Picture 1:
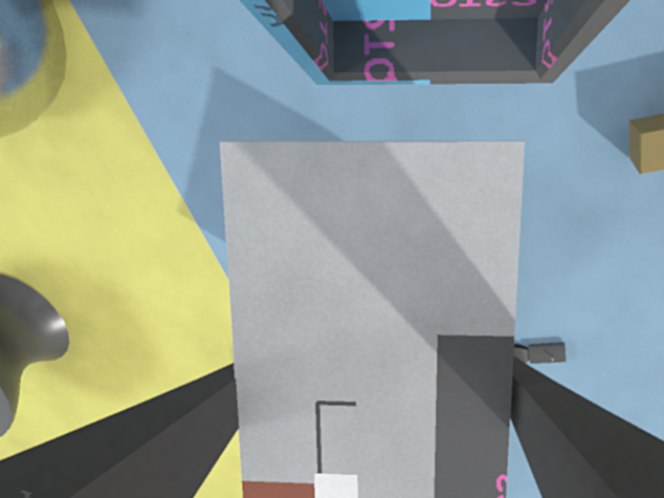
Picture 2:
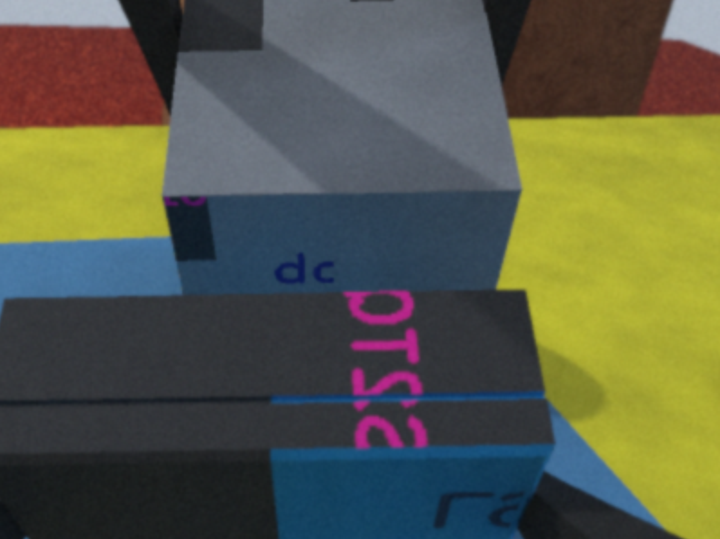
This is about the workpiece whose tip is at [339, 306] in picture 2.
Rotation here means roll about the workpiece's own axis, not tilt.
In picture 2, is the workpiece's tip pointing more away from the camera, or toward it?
toward
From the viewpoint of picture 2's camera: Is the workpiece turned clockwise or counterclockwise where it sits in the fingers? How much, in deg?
clockwise, 3°
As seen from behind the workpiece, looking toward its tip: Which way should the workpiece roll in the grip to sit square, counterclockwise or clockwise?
clockwise
